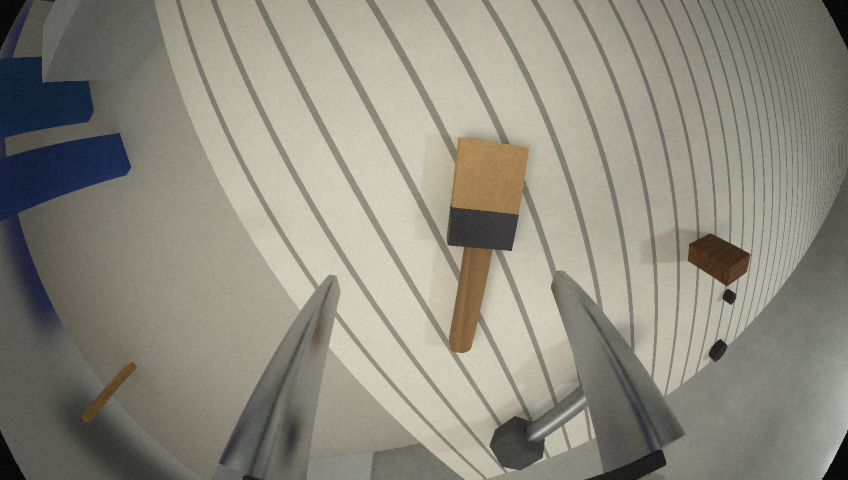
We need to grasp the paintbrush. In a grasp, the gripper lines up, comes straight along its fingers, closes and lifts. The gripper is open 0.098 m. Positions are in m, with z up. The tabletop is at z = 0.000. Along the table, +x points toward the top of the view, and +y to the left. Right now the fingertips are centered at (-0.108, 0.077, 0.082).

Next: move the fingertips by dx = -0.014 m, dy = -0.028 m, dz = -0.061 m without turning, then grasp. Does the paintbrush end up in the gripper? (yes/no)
no
